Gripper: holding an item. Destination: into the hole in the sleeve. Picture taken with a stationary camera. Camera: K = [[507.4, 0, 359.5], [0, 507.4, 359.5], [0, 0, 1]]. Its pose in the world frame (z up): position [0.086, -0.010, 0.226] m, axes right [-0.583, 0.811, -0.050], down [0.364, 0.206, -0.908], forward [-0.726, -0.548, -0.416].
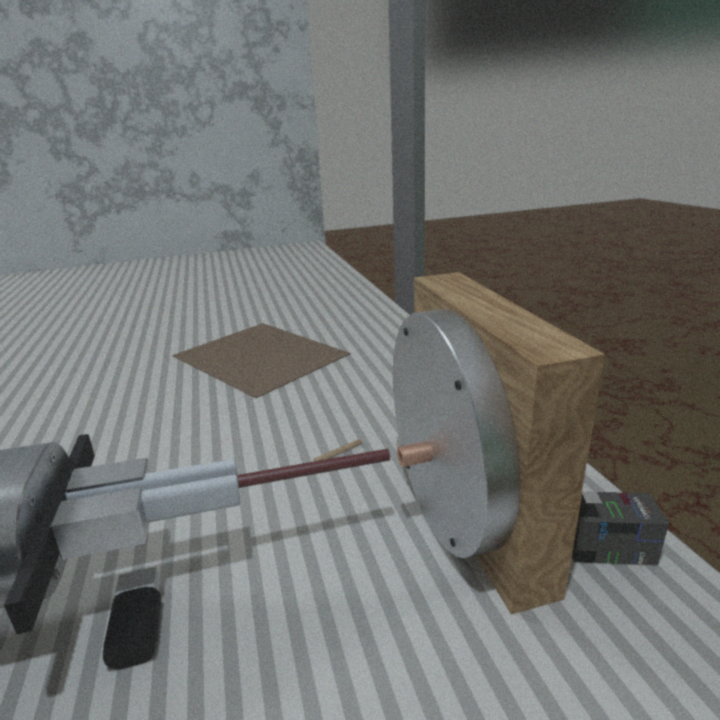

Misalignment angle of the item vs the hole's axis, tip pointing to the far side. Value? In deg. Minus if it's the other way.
+1

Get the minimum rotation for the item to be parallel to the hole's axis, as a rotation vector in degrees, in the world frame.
[1, 1, -1]

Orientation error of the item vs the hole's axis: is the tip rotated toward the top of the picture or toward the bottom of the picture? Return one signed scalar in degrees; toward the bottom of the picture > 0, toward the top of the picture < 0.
+1

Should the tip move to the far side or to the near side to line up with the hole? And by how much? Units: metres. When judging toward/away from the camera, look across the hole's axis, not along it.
Can't tell exactly from this view: somewhere between 0.006 m to the near side and 0.004 m to the far side. I'd look again from closer, or from another side.

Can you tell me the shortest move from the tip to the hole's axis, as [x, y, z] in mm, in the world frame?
[1.1, 1.4, -1.8]

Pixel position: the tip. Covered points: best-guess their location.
x=388, y=454

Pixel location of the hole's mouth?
x=399, y=456

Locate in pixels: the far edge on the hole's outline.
x=398, y=457

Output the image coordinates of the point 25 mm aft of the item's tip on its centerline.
x=345, y=462

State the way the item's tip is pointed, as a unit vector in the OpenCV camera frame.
[0.97, -0.13, 0.23]

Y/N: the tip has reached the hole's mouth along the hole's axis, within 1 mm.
No

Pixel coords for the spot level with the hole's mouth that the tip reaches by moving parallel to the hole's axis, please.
x=398, y=452
